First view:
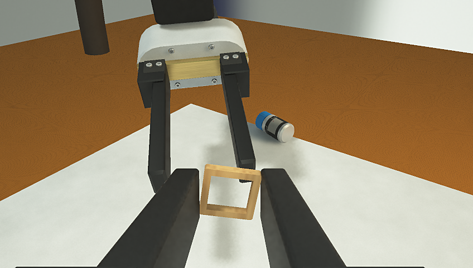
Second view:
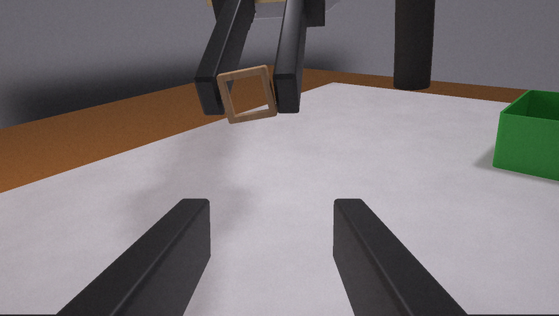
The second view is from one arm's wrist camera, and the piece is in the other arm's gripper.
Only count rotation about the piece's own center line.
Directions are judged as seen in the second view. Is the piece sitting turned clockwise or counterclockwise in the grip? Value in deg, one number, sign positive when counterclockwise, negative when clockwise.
9
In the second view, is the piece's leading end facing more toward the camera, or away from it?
Toward
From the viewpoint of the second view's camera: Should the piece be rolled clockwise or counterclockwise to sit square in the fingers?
Clockwise
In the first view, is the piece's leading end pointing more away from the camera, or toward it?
Away
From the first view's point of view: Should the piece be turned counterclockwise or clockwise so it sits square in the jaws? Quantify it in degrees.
Counterclockwise, 9 degrees
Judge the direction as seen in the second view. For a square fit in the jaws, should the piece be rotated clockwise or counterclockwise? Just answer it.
Clockwise
